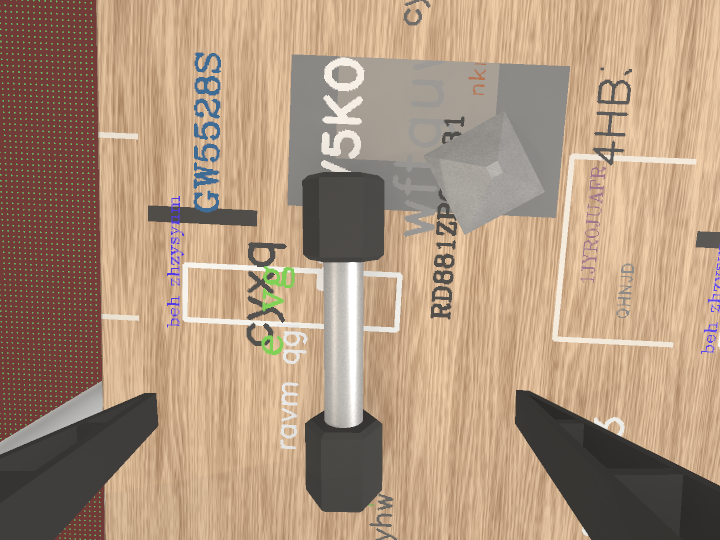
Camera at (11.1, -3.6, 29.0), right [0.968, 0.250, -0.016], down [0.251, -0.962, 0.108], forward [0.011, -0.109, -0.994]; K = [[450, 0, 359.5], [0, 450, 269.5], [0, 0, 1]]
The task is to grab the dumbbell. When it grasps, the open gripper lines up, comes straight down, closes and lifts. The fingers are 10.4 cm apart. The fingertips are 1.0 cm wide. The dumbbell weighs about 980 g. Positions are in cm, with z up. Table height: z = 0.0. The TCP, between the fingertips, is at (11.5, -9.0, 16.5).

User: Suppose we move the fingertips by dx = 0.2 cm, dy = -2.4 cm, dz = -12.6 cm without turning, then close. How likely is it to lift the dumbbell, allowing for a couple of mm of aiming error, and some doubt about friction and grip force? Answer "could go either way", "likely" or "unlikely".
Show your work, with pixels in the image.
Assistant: Open fingertips: (253, 357) and (434, 355)
Their height above the table: 3.9 cm
Way in: clear.
Between the pads: nothing. They close 0.6 cm short of it.
Answer: unlikely

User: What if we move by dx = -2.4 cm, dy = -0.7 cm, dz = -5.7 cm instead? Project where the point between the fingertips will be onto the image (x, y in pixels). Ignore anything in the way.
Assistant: (284, 352)
